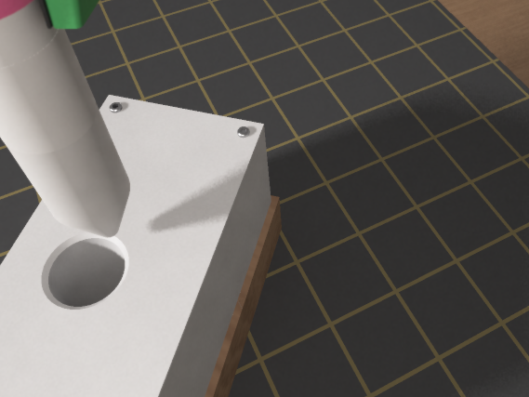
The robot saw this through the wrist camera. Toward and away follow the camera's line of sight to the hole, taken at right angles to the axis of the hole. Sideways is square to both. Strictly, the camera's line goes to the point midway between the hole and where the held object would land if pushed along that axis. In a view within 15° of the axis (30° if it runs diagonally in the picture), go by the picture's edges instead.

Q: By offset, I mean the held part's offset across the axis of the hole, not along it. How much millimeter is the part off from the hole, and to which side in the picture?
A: 10.7 mm to the right
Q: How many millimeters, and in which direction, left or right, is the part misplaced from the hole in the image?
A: 10.7 mm, right
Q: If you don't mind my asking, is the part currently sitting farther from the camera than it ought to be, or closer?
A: farther
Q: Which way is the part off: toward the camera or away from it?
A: Away from the camera, 3.3 mm.
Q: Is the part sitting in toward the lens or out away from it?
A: out
